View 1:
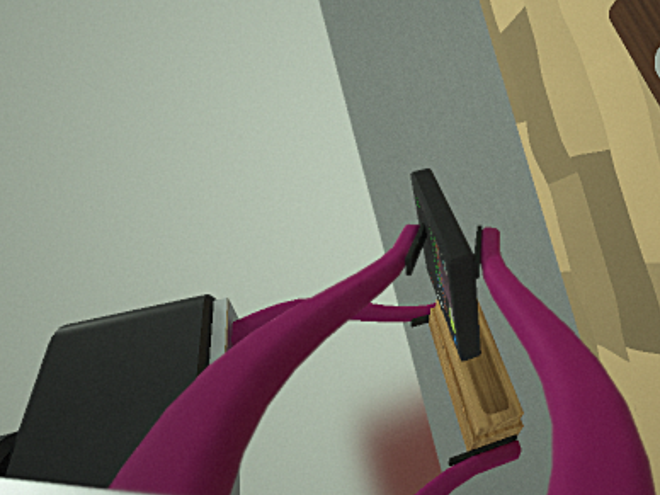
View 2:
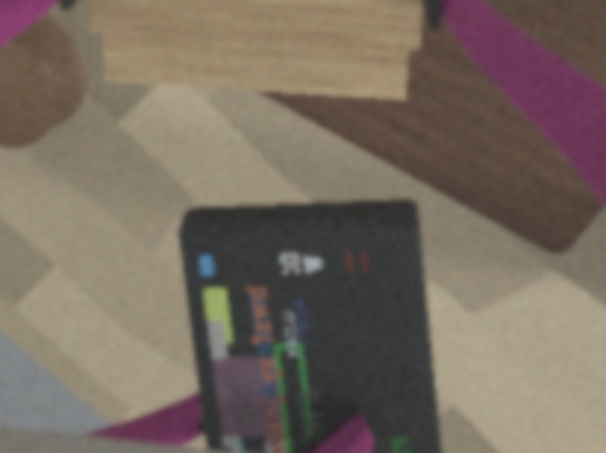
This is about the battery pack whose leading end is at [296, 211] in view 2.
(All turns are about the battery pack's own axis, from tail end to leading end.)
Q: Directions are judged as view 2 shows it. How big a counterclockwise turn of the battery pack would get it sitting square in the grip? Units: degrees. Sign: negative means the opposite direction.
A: 23.9
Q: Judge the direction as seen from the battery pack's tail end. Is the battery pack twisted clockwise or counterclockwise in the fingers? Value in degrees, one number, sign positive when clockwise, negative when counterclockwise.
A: -23.9
